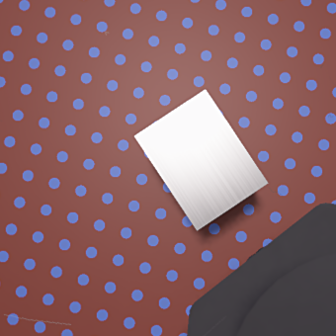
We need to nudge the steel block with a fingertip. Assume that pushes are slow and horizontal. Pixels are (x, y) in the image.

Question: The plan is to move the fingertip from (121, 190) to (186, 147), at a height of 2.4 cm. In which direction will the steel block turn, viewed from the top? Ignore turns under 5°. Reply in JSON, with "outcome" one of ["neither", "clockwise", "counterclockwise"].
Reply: {"outcome": "clockwise"}
